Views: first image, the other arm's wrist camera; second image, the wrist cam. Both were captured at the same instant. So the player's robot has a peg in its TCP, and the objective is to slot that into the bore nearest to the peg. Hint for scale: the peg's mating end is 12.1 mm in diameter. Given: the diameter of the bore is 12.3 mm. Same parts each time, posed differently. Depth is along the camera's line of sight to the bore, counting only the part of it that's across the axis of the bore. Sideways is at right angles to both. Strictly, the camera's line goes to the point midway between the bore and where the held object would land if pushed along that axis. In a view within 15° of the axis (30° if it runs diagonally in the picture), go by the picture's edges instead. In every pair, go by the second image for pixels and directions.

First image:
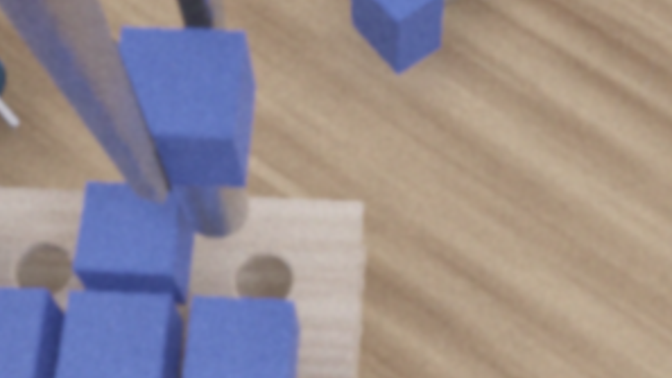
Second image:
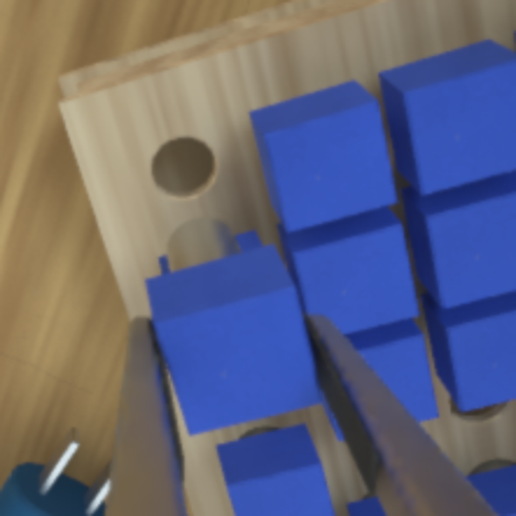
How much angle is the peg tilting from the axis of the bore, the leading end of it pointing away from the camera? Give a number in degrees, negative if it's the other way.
0
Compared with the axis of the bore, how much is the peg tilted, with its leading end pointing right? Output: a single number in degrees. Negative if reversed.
0
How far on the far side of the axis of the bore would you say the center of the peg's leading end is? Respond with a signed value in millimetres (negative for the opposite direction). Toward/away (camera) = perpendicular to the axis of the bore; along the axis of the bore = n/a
5.4
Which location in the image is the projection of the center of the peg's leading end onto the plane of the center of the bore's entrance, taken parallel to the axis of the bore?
(183, 195)
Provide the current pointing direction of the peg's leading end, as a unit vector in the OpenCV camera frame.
[0.05, -0.41, 0.91]

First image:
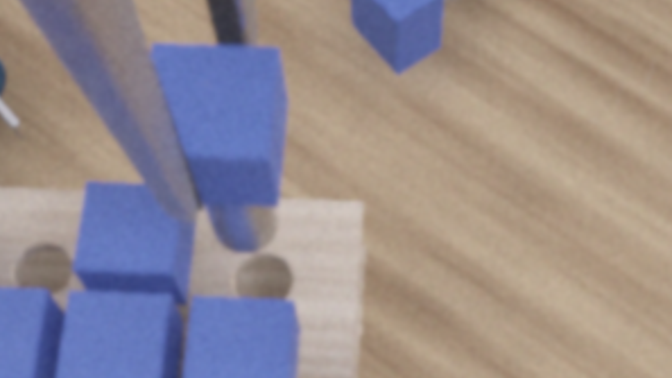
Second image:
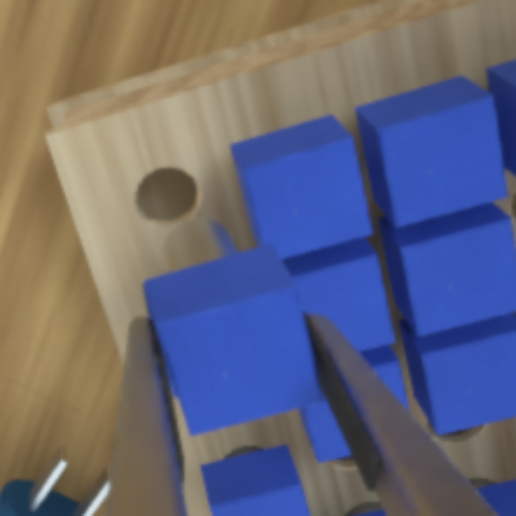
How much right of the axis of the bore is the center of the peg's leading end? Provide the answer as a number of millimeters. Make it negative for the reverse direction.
2.4
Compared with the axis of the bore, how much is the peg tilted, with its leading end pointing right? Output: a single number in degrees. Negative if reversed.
-1
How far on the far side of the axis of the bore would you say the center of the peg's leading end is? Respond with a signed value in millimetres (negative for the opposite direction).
-0.4
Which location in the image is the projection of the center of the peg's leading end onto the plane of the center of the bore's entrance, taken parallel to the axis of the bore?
(178, 192)
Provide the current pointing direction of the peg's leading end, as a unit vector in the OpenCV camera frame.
[0.02, -0.40, 0.92]
